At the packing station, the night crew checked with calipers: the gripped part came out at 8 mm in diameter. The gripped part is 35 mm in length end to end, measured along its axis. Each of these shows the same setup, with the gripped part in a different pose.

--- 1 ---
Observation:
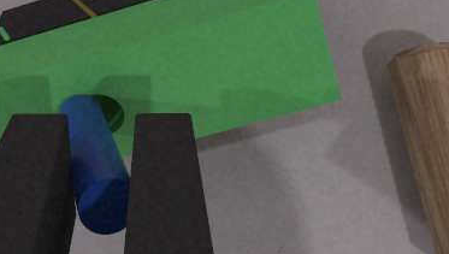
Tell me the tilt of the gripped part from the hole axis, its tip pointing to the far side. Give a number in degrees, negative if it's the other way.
18

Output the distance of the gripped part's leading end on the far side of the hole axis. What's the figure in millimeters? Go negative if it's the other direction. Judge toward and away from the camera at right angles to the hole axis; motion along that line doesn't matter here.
-1

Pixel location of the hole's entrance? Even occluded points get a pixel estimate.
[98, 115]

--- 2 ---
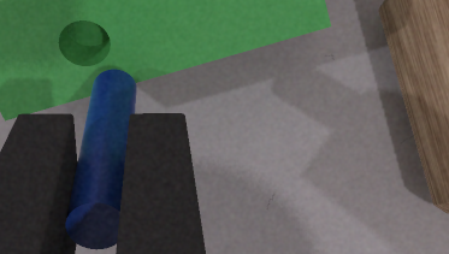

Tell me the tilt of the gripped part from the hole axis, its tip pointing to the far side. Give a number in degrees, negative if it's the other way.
1

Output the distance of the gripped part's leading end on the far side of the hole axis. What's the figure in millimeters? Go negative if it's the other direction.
6

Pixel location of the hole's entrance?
[84, 43]

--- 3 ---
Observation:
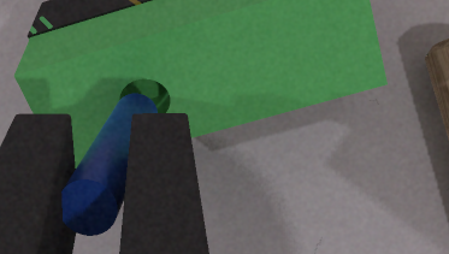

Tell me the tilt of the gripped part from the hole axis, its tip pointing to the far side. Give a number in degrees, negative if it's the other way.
13

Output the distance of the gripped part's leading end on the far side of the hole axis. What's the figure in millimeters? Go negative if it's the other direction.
1

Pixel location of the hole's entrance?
[145, 100]

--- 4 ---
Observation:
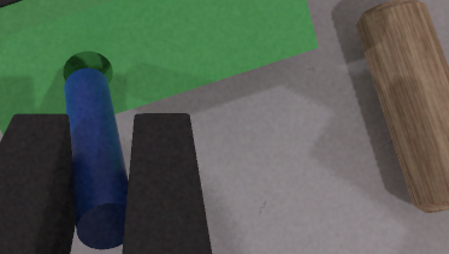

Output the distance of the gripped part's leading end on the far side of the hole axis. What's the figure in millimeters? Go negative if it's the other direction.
-1

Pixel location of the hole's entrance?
[88, 72]

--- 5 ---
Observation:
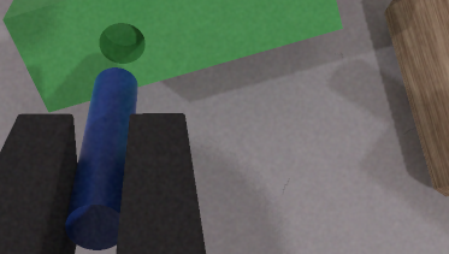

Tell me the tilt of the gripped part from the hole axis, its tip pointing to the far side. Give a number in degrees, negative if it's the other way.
0

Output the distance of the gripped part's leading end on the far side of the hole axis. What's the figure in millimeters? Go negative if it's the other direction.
0

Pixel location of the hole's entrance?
[122, 43]

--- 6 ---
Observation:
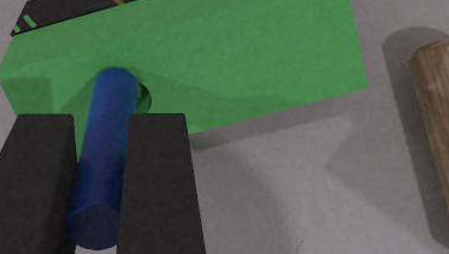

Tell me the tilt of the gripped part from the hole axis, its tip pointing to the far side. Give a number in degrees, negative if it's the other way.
0

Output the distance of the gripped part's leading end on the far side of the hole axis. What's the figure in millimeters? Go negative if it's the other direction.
-4

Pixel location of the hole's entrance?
[126, 100]

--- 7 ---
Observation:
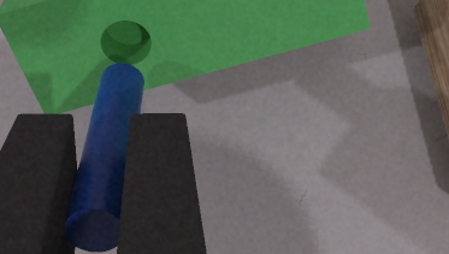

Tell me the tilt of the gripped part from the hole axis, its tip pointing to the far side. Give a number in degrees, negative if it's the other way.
-2

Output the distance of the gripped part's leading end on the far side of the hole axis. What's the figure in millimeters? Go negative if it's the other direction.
5

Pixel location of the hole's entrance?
[126, 43]
